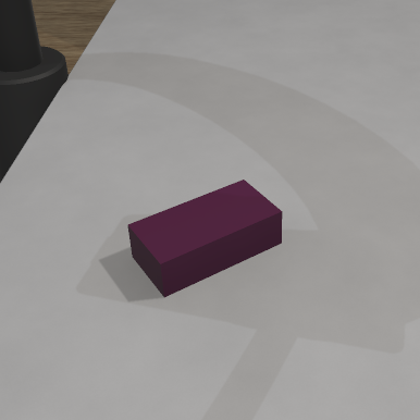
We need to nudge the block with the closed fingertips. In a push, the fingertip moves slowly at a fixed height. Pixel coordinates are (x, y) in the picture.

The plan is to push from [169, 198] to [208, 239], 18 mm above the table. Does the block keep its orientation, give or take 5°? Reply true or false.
false
